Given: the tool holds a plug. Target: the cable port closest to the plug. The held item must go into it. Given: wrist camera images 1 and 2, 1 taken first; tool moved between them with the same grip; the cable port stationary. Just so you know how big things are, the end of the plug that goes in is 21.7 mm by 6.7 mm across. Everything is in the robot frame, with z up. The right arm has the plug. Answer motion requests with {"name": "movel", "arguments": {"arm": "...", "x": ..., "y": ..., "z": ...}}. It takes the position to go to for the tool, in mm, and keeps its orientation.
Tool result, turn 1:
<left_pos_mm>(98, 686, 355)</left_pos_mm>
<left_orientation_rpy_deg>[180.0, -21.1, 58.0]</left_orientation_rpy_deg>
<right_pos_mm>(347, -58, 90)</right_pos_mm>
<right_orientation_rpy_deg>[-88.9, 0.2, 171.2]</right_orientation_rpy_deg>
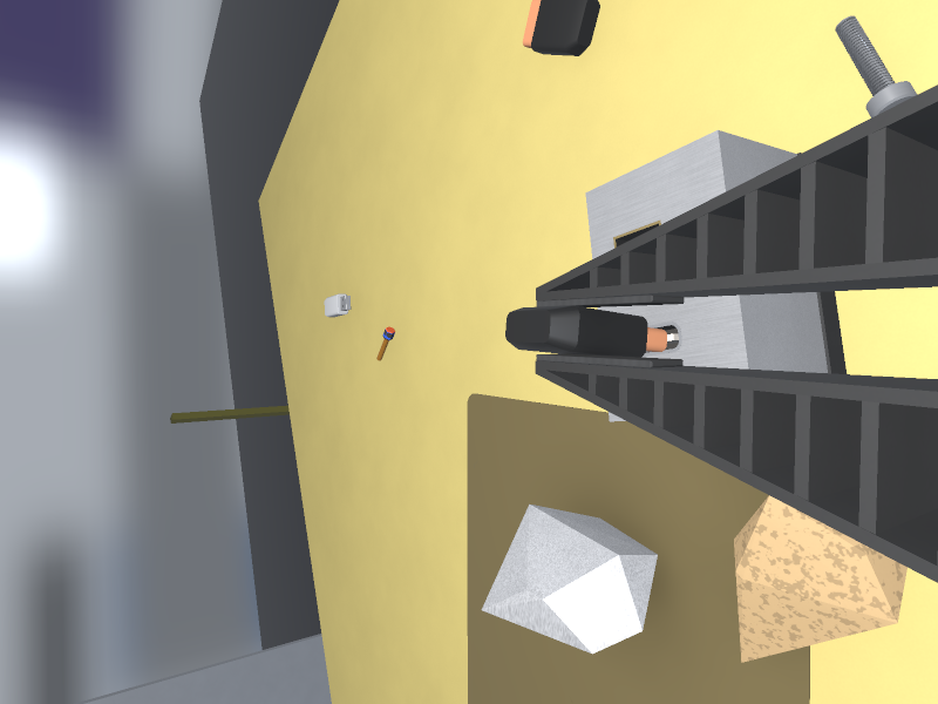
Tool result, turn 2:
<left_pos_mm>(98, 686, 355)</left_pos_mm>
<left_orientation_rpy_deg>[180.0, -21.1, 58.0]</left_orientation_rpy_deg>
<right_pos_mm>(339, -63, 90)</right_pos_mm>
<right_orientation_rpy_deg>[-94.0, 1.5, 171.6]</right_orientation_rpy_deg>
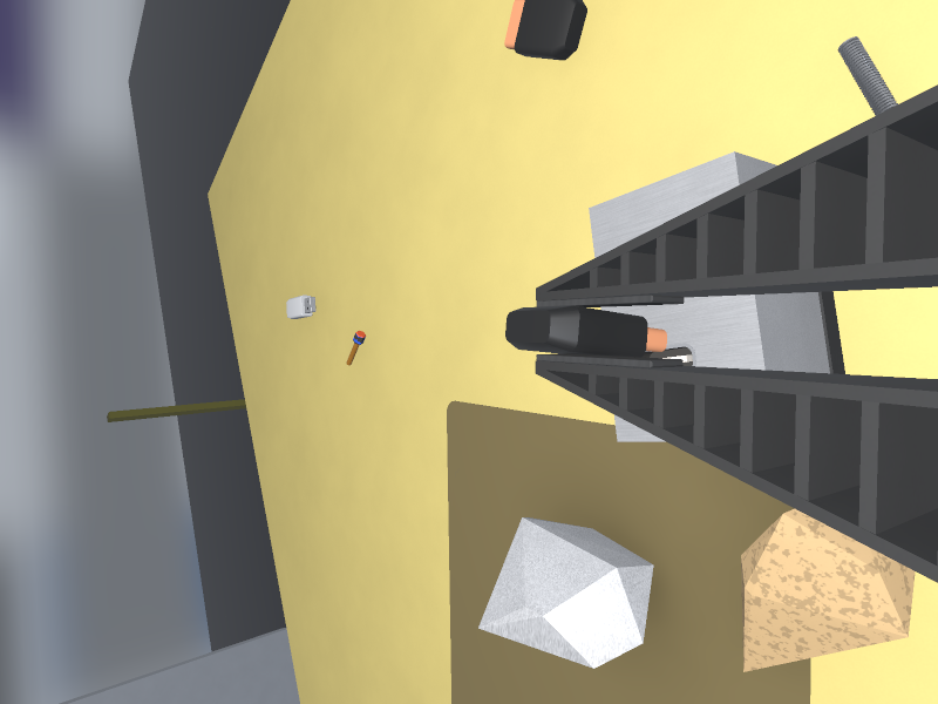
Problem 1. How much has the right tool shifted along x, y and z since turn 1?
(-8, -5, 0)
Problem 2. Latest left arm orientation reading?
[180.0, -21.1, 58.0]
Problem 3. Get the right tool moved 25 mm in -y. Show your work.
Now at (339, -63, 90)
Move by (0, -25, 0)
x: 339 + 0 = 339
y: -63 - 25 = -88
z: 90 + 0 = 90
Answer: {"name": "movel", "arguments": {"arm": "right", "x": 339, "y": -88, "z": 90}}
